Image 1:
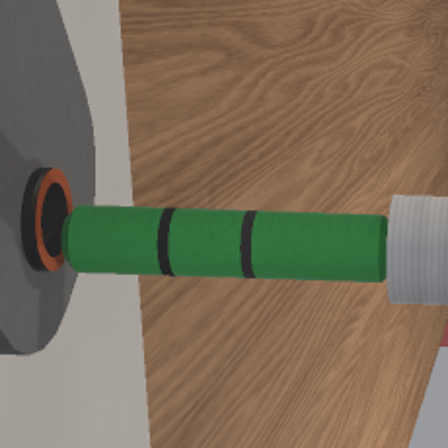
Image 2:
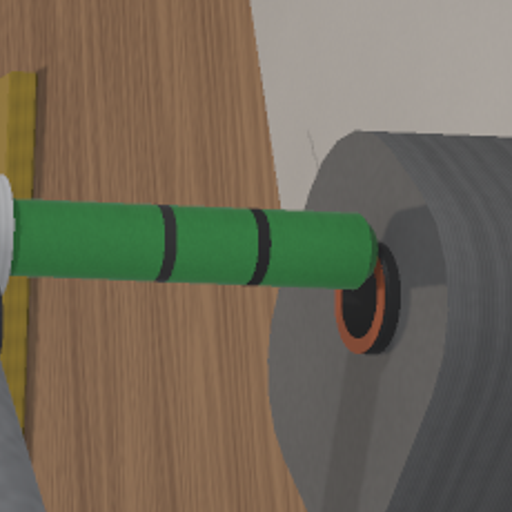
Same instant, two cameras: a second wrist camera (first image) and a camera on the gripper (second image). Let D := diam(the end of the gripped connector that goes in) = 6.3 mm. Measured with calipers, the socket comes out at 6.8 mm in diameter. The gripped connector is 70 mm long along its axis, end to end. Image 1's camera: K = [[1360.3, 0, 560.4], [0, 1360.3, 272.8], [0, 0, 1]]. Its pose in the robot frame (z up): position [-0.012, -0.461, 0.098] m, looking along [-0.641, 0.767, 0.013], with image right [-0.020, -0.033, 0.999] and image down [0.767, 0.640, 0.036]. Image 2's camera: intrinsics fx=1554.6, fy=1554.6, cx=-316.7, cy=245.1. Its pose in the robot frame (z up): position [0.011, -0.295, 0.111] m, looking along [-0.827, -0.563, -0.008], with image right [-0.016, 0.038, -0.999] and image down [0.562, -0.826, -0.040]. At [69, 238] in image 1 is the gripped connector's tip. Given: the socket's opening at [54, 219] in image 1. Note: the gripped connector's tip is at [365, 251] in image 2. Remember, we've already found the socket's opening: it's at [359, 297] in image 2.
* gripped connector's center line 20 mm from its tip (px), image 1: [285, 245]
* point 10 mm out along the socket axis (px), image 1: [165, 223]
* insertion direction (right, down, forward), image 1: [-1.00, -0.04, -0.01]
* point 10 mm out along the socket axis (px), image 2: [238, 292]
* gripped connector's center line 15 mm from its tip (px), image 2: [183, 244]
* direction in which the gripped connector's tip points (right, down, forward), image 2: [1.00, 0.04, 0.00]
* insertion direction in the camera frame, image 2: [1.00, 0.04, 0.01]
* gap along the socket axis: 0.2 mm
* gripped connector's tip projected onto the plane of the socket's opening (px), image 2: [367, 251]
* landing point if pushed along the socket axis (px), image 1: [68, 238]
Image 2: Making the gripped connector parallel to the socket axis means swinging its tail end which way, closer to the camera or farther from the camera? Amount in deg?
0°
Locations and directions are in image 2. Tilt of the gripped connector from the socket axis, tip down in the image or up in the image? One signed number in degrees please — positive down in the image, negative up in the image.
0
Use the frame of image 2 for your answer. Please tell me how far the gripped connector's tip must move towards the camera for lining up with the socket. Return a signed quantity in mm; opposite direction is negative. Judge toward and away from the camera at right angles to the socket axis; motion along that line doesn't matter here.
-1.2
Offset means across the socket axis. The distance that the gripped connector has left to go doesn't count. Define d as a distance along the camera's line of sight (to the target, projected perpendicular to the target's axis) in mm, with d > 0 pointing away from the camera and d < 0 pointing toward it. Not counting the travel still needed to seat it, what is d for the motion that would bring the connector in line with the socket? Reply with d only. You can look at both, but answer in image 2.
1.2
